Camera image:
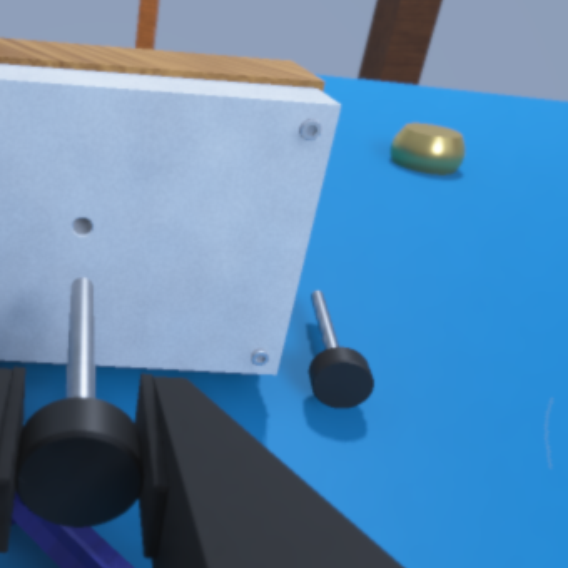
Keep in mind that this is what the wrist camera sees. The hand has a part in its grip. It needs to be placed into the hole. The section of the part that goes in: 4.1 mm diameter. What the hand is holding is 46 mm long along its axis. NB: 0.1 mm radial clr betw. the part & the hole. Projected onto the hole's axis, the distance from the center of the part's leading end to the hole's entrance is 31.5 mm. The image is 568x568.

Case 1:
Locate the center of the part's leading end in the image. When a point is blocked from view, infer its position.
(82, 287)

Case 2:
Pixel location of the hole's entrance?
(82, 227)

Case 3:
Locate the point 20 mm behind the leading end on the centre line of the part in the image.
(81, 352)

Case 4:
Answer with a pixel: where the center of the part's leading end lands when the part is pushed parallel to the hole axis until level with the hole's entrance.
(83, 217)

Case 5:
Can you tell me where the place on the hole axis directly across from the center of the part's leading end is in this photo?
(81, 298)

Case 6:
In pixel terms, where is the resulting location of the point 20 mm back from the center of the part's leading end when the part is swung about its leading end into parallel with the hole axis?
(81, 352)

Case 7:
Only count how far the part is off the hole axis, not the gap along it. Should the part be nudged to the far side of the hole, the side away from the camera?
Yes

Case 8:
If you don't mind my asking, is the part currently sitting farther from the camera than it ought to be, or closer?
closer

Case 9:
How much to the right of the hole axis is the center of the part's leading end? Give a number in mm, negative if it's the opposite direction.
0

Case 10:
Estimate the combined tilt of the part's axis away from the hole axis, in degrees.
0.2 deg
